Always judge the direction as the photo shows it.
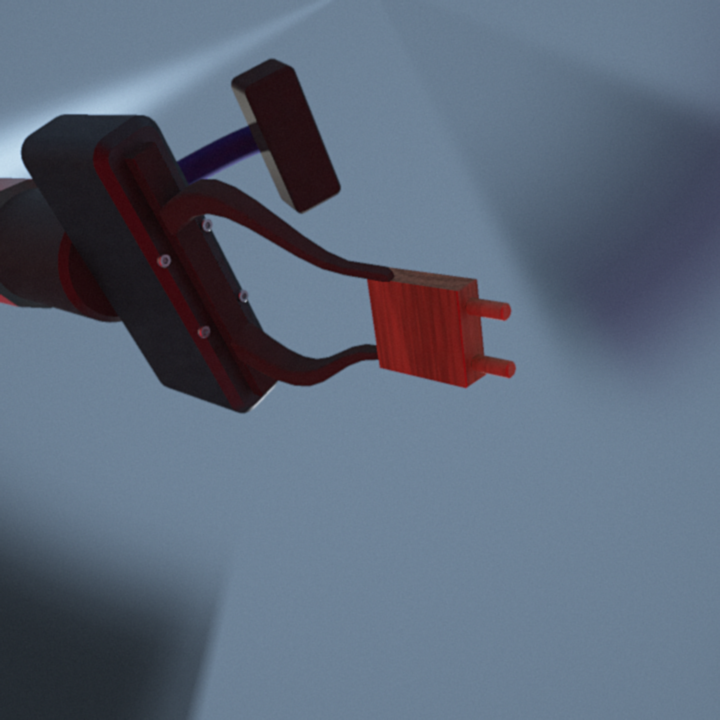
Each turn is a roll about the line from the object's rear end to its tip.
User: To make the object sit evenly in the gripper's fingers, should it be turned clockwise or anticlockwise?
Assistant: anticlockwise
